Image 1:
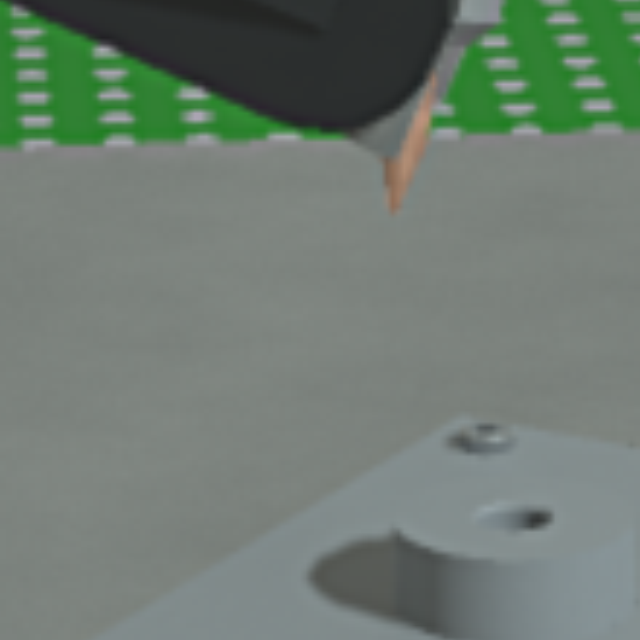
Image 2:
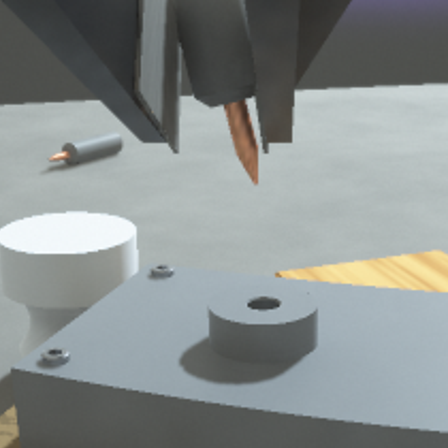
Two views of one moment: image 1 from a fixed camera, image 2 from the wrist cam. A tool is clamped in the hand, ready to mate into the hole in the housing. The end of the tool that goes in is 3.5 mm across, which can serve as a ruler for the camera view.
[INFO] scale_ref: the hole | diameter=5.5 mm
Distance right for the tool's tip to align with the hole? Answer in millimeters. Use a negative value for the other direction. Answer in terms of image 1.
9.0
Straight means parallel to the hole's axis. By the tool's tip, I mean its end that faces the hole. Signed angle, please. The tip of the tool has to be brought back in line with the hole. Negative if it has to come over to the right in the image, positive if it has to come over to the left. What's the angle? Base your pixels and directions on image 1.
-9°
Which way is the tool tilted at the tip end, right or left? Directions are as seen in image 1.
Left
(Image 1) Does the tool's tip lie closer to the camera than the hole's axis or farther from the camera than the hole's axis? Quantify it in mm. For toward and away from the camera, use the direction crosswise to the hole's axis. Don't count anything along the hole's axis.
Farther, 2.8 mm
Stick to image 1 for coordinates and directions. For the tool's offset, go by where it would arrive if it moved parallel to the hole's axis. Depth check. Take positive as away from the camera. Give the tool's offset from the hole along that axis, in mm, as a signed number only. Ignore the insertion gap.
+2.8
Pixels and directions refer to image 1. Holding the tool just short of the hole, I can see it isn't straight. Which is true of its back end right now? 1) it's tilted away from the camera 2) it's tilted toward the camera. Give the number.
1
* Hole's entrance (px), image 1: x=513, y=516
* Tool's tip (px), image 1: x=392, y=213
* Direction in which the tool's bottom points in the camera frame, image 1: [-0.16, 0.96, 0.21]
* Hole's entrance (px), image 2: x=263, y=303
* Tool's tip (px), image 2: x=256, y=184
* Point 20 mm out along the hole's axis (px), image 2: x=262, y=189
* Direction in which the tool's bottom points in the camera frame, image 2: [0.25, 0.97, 0.08]
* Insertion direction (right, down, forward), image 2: [-0.01, 0.98, 0.19]
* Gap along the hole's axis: 23.3 mm
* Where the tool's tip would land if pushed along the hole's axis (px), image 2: x=257, y=324
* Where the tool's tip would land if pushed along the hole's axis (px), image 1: x=396, y=504
